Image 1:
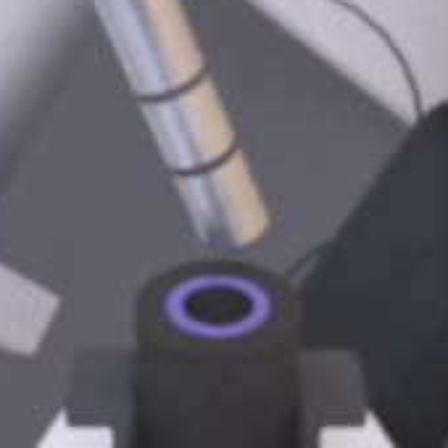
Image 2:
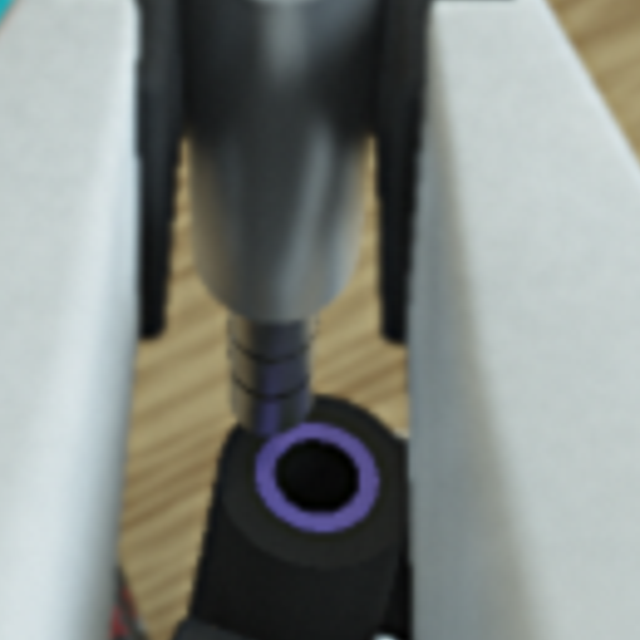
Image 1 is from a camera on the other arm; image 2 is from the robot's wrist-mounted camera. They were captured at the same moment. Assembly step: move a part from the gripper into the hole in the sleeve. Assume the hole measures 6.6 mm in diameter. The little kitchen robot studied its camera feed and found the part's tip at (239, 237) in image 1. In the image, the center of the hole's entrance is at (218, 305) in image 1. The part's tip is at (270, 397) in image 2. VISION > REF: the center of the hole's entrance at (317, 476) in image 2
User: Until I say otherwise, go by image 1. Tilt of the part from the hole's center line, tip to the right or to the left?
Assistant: right
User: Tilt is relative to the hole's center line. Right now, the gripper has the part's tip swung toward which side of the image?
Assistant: Right
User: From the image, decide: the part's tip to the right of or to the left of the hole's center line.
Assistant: right
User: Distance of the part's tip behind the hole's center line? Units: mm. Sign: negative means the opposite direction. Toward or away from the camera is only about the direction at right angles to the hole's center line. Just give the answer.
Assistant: 5
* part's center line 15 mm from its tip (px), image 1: (179, 100)
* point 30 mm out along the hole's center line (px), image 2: (385, 195)
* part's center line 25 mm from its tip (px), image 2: (274, 270)
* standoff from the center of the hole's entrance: 4 mm
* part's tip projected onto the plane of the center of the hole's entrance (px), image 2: (263, 433)
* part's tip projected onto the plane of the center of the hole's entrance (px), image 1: (238, 274)
